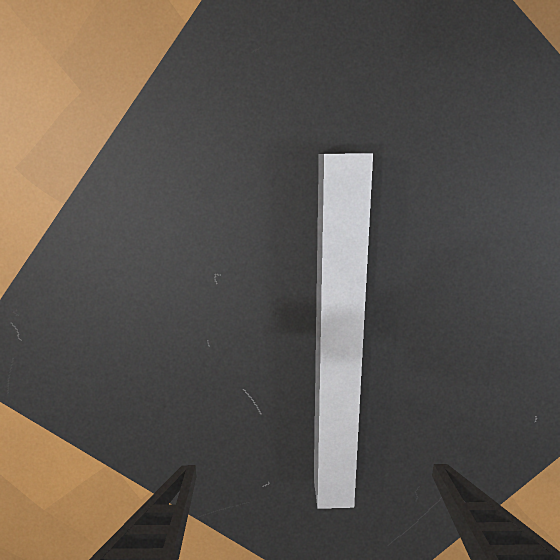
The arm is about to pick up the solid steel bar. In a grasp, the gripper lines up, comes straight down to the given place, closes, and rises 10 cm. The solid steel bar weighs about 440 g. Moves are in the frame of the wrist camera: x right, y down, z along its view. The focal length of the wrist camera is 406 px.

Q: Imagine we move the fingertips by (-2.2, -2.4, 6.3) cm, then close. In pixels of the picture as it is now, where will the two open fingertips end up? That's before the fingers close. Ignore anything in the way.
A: (174, 348) and (329, 348)

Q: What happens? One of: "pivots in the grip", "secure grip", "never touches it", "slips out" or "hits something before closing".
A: hits something before closing
